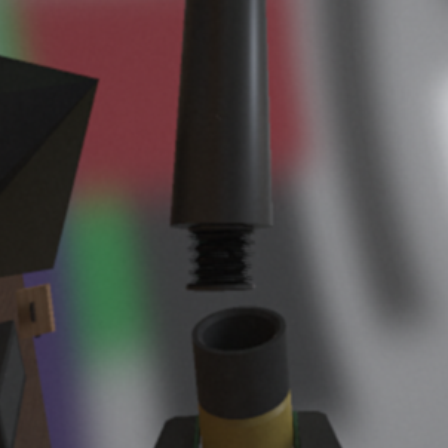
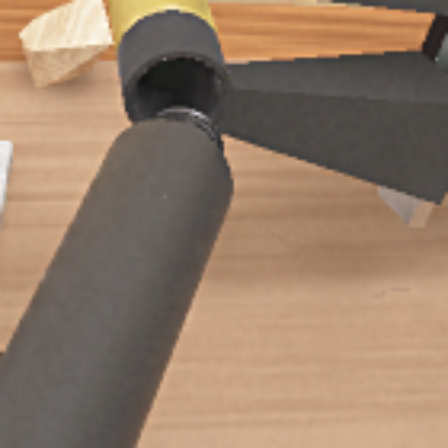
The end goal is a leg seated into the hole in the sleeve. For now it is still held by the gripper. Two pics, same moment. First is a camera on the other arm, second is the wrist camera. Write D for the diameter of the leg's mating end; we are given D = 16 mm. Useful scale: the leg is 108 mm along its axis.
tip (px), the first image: [220, 289]
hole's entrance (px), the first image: [239, 328]
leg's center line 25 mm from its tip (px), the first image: [222, 177]
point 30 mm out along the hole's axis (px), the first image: [229, 199]
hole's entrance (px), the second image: [178, 97]
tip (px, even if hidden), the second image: [183, 143]
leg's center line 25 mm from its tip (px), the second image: [153, 211]
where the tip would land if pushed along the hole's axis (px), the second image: [177, 112]
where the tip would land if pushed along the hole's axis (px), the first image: [223, 331]
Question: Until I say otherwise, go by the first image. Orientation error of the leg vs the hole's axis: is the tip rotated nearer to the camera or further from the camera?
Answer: nearer
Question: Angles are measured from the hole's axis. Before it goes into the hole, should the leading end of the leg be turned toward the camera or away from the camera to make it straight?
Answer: away
